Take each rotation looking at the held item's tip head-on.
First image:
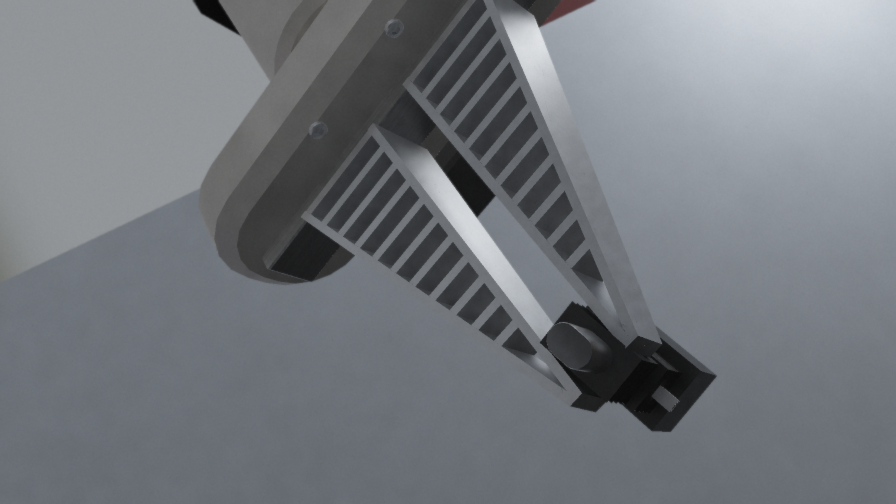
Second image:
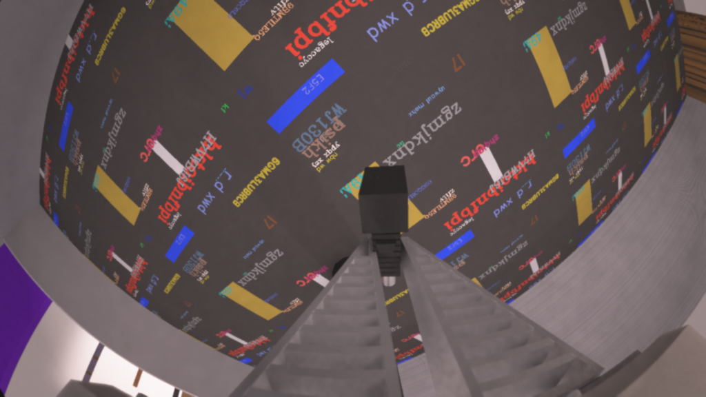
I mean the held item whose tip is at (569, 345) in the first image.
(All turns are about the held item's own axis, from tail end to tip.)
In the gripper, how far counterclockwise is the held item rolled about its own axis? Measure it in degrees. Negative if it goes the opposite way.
7
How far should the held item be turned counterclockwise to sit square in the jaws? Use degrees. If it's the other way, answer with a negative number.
-7
